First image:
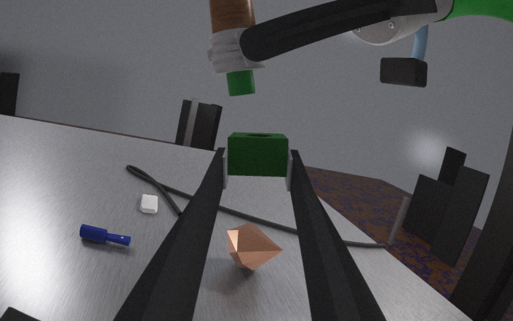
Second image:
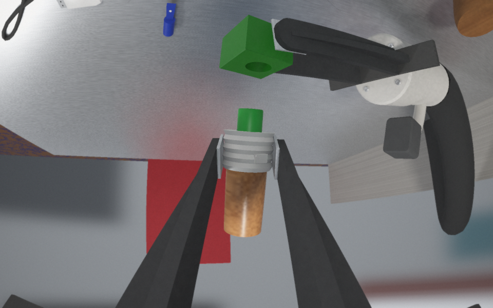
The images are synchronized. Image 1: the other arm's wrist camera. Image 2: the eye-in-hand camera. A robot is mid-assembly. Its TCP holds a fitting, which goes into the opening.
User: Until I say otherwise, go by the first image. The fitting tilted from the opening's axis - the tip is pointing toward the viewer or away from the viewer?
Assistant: away
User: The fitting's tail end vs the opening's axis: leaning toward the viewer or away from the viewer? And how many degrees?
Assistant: toward, 5°
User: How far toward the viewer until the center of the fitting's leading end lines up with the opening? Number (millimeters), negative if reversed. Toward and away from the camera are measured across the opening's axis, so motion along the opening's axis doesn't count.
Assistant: -2
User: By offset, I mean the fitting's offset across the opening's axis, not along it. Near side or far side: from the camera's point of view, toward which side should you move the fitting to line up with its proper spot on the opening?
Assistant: Far side
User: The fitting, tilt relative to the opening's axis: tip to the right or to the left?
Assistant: right
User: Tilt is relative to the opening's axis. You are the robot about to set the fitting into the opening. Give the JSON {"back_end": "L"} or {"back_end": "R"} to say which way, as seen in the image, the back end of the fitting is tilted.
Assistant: {"back_end": "L"}
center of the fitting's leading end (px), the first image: (242, 94)
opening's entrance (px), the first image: (258, 135)
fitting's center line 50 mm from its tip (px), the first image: (231, 6)
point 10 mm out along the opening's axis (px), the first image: (259, 117)
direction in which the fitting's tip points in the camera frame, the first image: [0.12, 0.95, 0.27]
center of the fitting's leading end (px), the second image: (250, 109)
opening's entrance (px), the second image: (258, 67)
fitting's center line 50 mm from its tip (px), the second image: (244, 194)
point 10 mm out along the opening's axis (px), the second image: (257, 84)
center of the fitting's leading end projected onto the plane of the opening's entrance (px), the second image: (253, 73)
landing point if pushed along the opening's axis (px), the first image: (241, 135)
